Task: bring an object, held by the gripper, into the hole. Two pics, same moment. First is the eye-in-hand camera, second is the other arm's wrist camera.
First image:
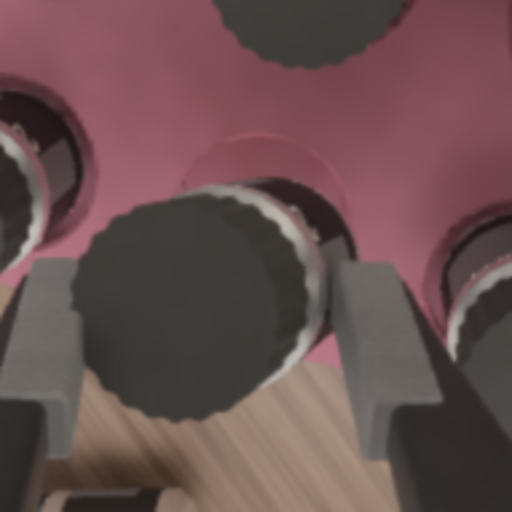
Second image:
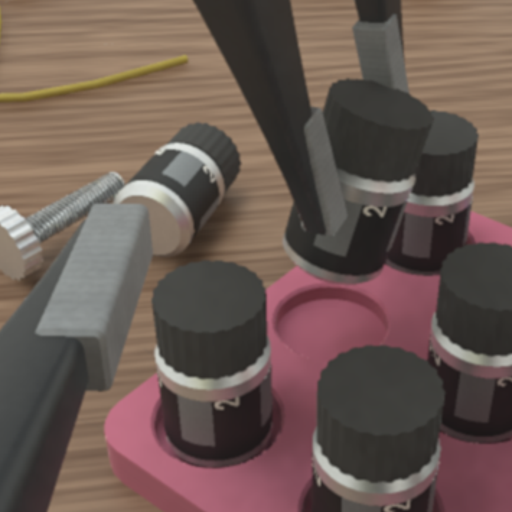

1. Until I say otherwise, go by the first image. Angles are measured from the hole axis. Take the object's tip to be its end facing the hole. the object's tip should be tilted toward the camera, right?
yes

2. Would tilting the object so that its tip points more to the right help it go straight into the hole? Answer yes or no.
no

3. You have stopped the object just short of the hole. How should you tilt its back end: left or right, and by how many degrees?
Right, 13°

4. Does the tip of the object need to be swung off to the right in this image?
No.

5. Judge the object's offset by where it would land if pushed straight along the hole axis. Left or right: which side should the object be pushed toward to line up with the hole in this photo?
left

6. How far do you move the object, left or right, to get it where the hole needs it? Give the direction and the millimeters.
4.0 mm left

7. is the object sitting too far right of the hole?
yes

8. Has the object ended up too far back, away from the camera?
No
